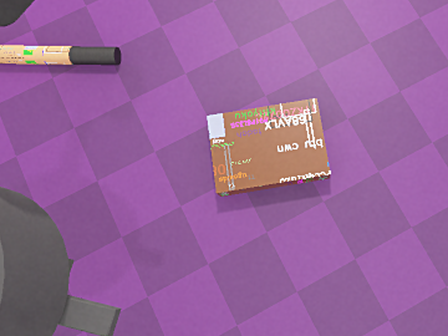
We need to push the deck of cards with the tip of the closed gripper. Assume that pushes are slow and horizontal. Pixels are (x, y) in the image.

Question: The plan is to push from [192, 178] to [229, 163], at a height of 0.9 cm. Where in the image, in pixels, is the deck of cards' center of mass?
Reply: [268, 147]

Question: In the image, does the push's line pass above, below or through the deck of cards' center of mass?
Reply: Through it

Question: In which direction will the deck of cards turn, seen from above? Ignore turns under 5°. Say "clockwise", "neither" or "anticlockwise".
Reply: neither
